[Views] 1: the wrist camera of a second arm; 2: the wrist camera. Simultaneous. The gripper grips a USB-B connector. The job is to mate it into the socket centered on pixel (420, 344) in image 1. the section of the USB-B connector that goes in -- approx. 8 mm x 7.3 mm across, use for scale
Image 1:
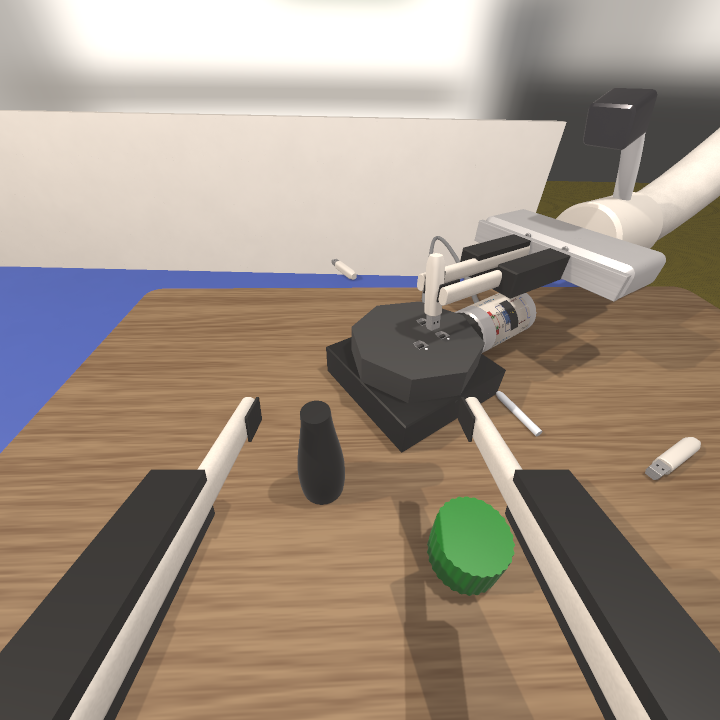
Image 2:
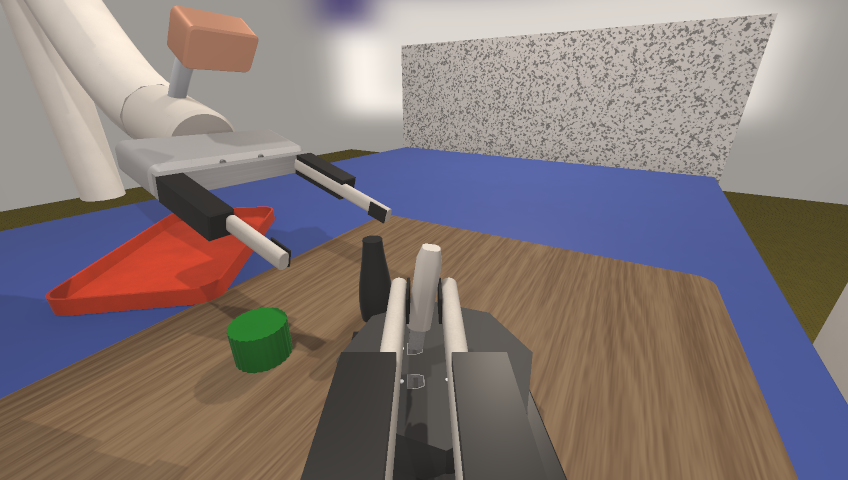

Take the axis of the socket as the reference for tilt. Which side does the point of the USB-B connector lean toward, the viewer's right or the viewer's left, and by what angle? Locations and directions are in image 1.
The viewer's right, 6°
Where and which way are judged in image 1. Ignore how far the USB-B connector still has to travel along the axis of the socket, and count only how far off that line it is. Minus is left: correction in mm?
-6.5 mm
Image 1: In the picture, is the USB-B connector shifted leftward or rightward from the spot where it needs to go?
It's shifted rightward.
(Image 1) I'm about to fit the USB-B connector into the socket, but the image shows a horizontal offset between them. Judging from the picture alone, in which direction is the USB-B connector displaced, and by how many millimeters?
Right, 6.5 mm.
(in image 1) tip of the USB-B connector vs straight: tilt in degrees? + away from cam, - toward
-5°
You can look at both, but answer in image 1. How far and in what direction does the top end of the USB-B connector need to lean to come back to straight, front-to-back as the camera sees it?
5° toward the camera
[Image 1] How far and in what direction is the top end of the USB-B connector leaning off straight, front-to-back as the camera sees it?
5° away from the camera
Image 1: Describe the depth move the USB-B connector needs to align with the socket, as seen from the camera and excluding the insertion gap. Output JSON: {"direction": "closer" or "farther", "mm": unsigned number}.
{"direction": "closer", "mm": 7.9}
